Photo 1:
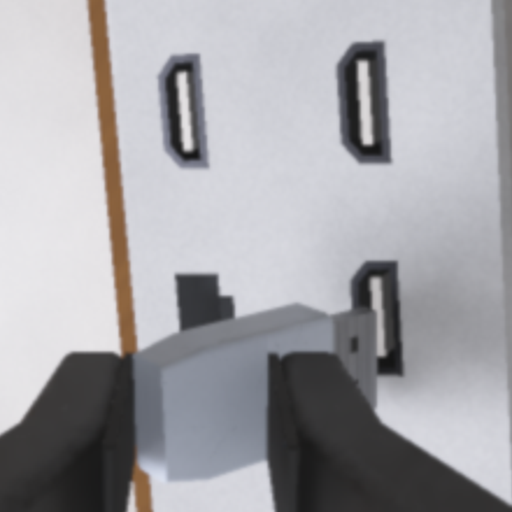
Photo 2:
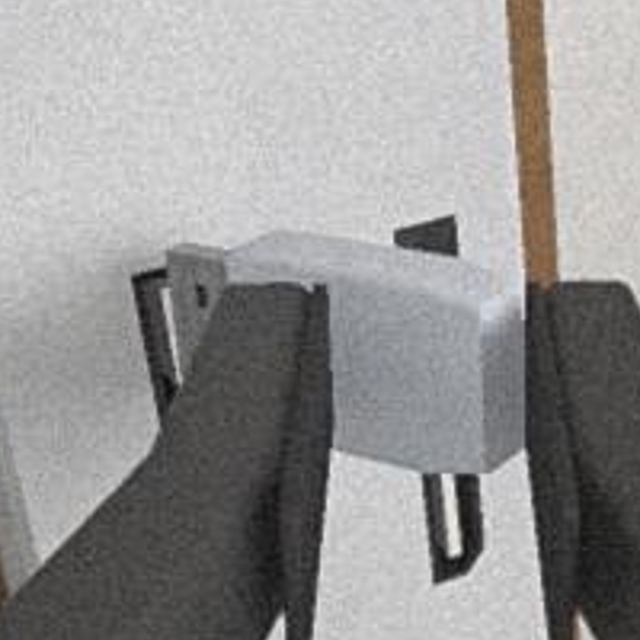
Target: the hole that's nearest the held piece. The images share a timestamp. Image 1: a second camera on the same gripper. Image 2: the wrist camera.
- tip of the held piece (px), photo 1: x=367, y=355
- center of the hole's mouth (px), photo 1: x=376, y=318
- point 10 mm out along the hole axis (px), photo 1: x=354, y=336
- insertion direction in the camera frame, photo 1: [0.41, -0.19, 0.89]
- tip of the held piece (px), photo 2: x=187, y=312
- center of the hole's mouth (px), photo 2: x=179, y=343
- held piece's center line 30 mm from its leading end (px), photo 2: x=450, y=368
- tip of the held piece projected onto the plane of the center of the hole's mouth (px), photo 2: x=177, y=301
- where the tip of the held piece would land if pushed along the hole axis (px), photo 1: x=374, y=348

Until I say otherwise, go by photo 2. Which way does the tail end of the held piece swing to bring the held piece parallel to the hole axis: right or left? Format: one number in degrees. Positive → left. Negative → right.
31.2

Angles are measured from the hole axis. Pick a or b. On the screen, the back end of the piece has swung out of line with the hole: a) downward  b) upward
b

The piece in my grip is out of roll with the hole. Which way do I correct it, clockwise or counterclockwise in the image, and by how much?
Counterclockwise, by 4.8°.

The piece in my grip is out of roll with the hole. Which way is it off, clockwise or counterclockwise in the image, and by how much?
Clockwise, by 4.8°.

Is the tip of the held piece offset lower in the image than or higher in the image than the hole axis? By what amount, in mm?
higher, 4.5 mm

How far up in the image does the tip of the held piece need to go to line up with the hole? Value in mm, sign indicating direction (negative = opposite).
-4.5
